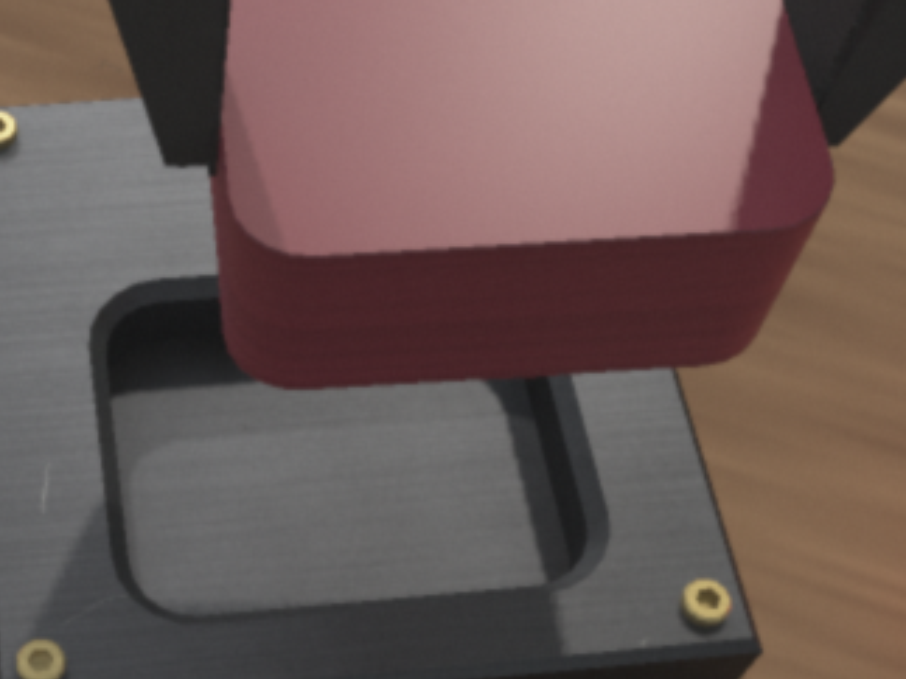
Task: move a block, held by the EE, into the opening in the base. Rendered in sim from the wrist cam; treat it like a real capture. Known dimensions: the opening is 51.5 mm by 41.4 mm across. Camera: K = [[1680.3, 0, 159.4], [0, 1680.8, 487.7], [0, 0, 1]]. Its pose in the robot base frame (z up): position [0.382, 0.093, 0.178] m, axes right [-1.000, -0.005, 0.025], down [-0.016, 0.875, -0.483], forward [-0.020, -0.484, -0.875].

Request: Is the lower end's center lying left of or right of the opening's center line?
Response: right
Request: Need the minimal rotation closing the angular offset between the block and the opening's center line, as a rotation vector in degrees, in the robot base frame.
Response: [1, -3, 0]
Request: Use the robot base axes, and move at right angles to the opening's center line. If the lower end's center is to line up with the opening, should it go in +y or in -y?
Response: +y
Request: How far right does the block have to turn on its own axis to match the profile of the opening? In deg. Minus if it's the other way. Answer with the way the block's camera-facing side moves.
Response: 3.0
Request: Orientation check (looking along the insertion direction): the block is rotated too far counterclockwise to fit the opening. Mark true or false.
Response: False
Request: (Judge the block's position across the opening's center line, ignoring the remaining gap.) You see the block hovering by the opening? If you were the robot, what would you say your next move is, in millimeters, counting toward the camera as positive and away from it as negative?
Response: +7.3 mm
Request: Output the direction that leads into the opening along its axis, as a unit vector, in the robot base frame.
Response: [0.00, 0.00, -1.00]
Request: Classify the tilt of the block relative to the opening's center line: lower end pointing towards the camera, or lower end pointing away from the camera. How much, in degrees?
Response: away, 1.6 degrees
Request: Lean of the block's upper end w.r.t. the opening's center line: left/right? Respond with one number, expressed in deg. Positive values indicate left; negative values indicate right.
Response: 2.2
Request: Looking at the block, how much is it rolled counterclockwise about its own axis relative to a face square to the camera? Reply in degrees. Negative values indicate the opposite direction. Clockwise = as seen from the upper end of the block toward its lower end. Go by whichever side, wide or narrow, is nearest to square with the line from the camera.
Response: 18.7
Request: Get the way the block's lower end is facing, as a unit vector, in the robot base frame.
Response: [-0.04, -0.02, -1.00]
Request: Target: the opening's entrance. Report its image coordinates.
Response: [342, 428]
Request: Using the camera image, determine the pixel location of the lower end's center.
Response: [471, 203]
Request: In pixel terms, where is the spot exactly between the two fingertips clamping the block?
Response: [490, 117]
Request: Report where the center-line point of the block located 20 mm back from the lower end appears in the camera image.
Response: [504, 61]
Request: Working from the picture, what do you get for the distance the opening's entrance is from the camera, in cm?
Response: 19.2 cm
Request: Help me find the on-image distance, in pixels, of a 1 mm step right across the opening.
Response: 8.8
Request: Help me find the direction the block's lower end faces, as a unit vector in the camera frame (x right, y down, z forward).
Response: [0.02, 0.47, 0.88]
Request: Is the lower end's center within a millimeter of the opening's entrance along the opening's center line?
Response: no
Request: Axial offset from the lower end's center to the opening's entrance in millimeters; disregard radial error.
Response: 34.3 mm
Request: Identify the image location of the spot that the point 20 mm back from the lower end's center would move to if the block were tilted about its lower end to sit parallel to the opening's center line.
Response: [513, 58]
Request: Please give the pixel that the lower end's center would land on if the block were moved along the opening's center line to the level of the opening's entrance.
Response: [415, 391]
